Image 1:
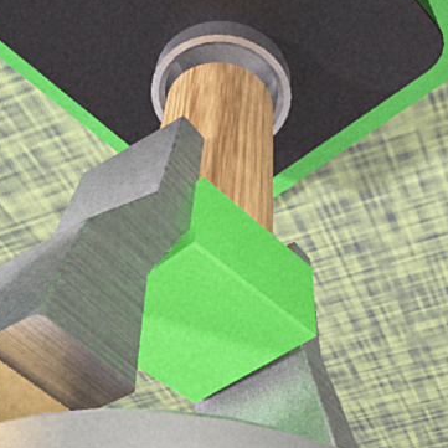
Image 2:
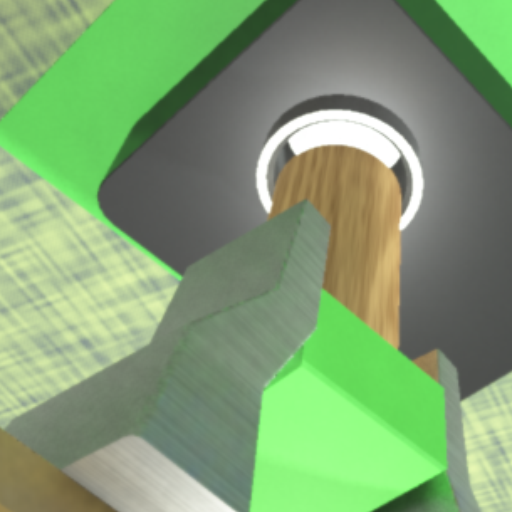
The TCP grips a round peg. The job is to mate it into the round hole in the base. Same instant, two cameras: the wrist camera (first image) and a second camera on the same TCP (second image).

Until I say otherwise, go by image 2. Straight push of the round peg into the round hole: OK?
Yes. It's lined up and straight, so slide it straight in.
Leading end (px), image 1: (219, 109)
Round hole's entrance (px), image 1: (221, 97)
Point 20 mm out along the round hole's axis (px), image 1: (215, 149)
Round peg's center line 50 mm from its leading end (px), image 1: (201, 274)
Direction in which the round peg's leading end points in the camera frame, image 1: [0.00, -0.59, 0.81]
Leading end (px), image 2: (338, 198)
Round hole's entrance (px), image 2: (339, 184)
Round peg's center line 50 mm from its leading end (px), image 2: (312, 395)
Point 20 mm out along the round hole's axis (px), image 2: (331, 246)
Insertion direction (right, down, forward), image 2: [0.00, -0.59, 0.81]
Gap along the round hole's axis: 5 mm
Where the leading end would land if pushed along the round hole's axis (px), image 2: (340, 184)
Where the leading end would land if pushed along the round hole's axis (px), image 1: (221, 97)
